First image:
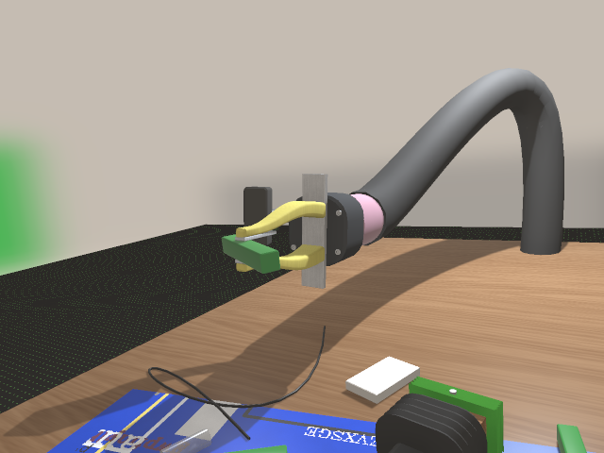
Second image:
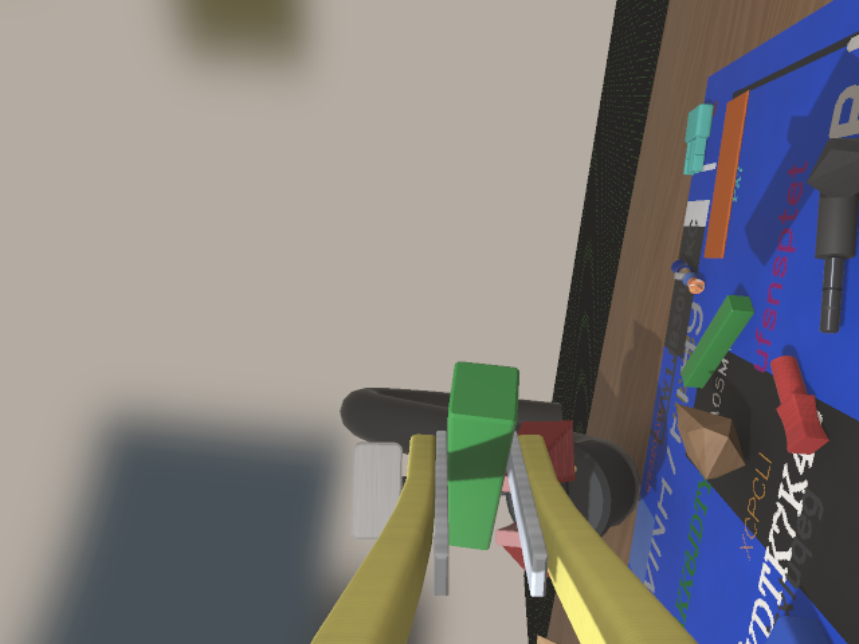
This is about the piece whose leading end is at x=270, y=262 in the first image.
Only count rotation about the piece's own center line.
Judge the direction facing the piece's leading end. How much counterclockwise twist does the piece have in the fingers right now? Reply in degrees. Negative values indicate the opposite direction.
7
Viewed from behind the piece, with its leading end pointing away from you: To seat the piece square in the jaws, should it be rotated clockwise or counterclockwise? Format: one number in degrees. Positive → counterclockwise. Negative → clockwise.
7
